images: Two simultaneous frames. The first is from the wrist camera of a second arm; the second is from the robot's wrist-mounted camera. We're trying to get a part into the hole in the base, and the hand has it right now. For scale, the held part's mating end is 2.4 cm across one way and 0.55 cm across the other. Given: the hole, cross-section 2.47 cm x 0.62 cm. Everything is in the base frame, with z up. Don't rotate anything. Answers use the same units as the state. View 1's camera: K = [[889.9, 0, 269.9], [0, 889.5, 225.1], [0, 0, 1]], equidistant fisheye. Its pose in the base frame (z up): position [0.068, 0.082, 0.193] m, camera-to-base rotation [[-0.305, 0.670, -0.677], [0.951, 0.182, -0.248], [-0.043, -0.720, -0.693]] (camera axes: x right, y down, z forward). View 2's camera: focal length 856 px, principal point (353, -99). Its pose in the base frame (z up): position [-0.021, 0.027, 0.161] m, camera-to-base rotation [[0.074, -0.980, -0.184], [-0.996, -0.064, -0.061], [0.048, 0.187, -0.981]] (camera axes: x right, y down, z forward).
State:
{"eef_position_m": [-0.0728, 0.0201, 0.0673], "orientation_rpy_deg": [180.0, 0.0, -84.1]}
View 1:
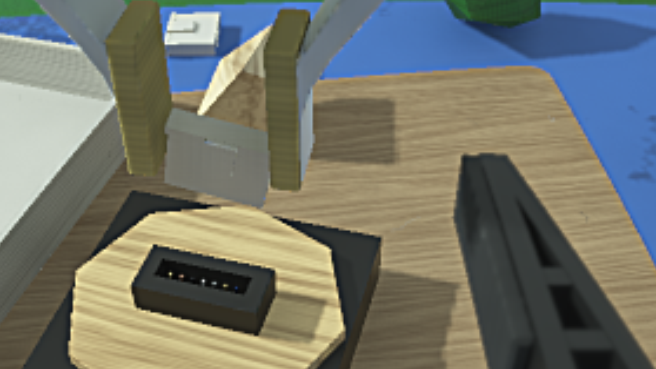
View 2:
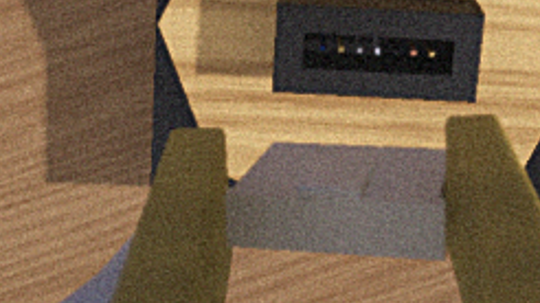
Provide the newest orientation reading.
[180.0, 0.0, -84.1]
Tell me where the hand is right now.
[-0.0728, 0.0201, 0.0673]
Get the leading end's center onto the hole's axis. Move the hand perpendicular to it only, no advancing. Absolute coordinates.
[-0.0669, 0.0163, 0.0673]
